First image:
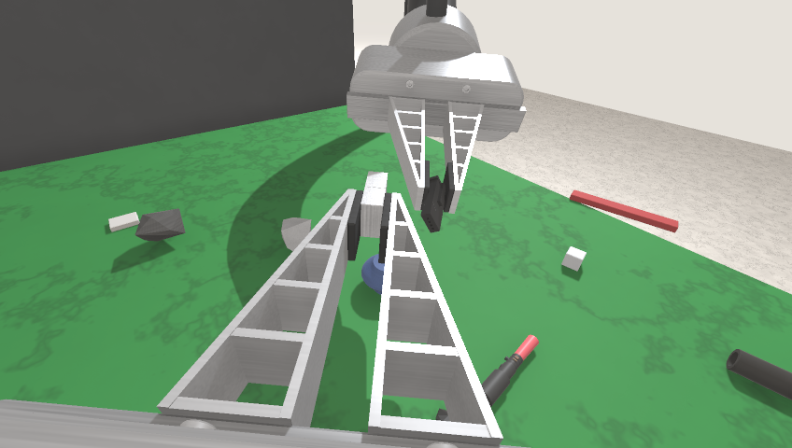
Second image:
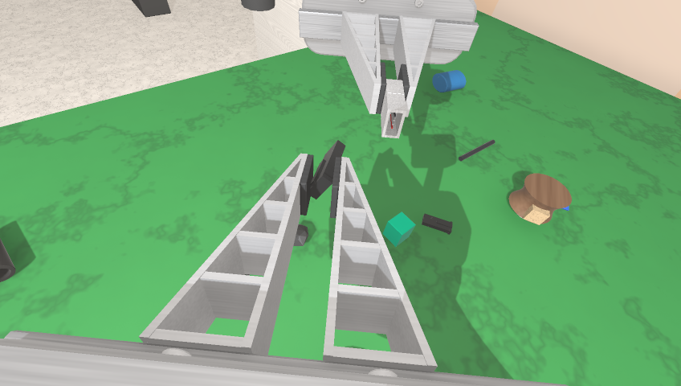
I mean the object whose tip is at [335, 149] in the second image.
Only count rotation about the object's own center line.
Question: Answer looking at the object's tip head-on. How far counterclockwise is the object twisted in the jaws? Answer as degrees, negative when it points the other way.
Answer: +31.2

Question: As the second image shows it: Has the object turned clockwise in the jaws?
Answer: yes

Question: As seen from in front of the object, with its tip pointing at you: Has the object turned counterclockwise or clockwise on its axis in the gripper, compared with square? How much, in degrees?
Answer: 31.2 degrees counterclockwise

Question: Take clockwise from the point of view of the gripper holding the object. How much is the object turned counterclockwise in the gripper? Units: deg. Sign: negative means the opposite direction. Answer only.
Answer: -31.2
